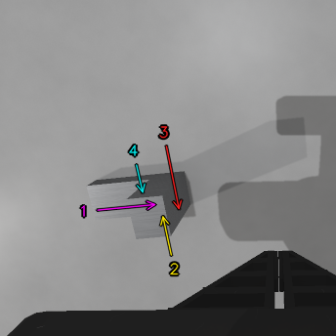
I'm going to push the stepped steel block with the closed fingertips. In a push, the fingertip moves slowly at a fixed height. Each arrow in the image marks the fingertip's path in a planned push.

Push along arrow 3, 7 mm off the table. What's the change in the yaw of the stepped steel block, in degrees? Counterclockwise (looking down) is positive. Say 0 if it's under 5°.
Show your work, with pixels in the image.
The push goes from (166, 145) to (178, 208).
In the image, it goes mostly down.
The center of mass is at (148, 200). Projected to the push's height, it's at (154, 193).
The push's line passes right of the center of mass.
Pushing down, right of the center of mass, turns it clockwise.
Answer: -39
